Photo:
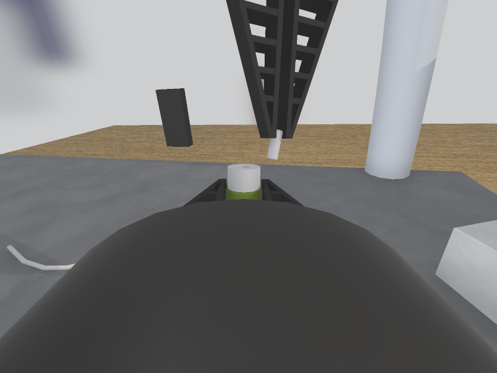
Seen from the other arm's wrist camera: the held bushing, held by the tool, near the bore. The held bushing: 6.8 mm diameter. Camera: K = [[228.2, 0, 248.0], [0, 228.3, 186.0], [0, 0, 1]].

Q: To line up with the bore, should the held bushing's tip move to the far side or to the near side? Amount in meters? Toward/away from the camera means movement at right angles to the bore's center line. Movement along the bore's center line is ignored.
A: Hard to tell from this view: probably between 0.0170 m to the near side and 0.0030 m to the near side. I'd look again from closer, or from another side.

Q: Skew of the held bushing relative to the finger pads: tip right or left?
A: Left

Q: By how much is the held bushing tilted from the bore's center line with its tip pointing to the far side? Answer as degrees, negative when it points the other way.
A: -12

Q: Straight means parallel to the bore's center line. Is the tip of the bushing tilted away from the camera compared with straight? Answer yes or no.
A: no

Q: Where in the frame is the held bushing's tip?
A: (272, 158)

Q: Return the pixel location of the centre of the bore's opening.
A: (244, 166)

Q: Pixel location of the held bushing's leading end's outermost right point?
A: (277, 159)

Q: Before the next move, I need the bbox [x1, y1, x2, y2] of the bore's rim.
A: [237, 165, 250, 167]

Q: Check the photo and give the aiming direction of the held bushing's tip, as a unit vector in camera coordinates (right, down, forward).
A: [-0.19, 0.98, 0.08]

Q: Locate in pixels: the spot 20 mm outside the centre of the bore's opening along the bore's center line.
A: (244, 133)

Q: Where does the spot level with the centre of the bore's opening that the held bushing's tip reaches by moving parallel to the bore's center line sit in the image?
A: (271, 164)
